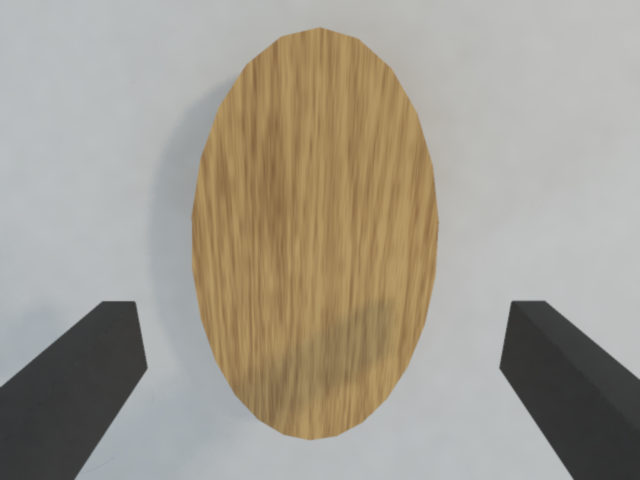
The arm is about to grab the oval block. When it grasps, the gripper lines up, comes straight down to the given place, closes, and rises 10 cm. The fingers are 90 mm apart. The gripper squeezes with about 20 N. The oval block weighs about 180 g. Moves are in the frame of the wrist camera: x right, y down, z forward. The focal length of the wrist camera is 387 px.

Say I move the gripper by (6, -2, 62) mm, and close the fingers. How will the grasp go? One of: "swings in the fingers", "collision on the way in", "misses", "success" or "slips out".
collision on the way in

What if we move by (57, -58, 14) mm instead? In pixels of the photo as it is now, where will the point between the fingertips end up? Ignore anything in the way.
(524, 121)

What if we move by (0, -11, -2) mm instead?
(321, 292)

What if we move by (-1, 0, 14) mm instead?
(317, 324)
